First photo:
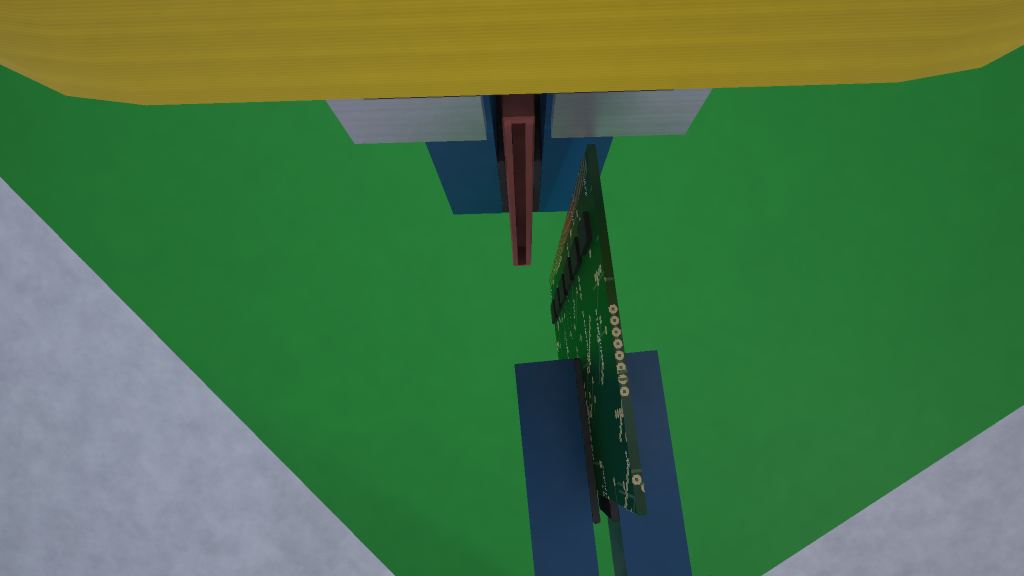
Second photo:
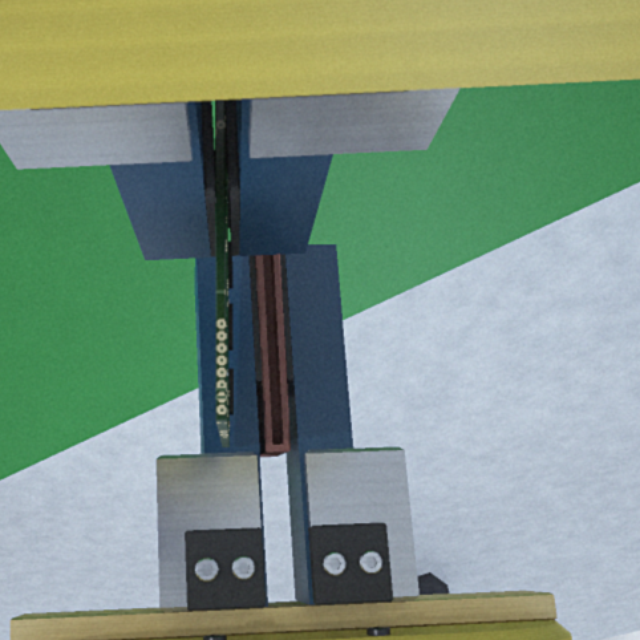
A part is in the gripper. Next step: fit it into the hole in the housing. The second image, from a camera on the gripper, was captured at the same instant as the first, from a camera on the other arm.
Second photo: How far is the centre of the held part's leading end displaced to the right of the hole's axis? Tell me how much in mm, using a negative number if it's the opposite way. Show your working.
Leading end at (225, 258), hole at (268, 258)
Gap along the axis ≈ 4.8 mm
Pushed straight in, it lands at (223, 264)
Its miss has a component of 41.1 px to the left
Scale that way ≈ 4.13 px/mm
Offset = 41.1 / 4.13 = 10.0 mm
=> -10.0
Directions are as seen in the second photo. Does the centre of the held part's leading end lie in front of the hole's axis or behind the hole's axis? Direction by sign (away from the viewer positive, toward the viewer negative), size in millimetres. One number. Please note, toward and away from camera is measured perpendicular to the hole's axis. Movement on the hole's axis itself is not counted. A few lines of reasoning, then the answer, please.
The second photo: leading end at (225, 258), hole at (268, 258)
The first photo: leading end at (565, 230), hole at (520, 214)
Let g be the gap along the axis, d the offset away from the second photo's camera, and s the offset to the right in the second photo
s ≈ -10.0 mm
In the second photo it looks -3.5 mm out along the axis: 0.32 g + 0.94 d + 0.08 s = -3.5
In the first photo it looks 4.1 mm out along the axis: 0.93 g + 0.34 d - 0.11 s = 4.1
Solving: g = 4.9 mm, d = -4.5 mm
=> -4.5
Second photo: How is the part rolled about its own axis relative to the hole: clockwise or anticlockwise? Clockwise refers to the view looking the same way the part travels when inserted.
clockwise
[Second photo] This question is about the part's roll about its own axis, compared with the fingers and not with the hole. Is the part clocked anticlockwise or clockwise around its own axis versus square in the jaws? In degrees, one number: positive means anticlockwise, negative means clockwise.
-2
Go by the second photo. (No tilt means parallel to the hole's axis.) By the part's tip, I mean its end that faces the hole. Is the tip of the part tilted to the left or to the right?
The tip is tilted to the right.
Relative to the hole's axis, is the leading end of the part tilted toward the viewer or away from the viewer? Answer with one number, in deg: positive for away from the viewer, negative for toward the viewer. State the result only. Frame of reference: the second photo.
1
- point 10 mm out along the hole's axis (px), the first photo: (521, 252)
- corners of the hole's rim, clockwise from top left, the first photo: (511, 127), (526, 126), (526, 263), (518, 263)
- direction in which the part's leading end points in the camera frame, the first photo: [-0.09, -0.97, 0.24]
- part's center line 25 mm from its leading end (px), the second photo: (223, 221)
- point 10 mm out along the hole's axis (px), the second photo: (273, 245)
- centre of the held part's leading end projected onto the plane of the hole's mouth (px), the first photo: (564, 211)
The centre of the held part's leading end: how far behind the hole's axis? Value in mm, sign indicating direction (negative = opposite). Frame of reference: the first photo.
-0.7
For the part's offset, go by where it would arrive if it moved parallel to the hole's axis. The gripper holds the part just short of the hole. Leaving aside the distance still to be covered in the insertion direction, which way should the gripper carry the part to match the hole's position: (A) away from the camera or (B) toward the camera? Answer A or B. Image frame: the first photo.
A
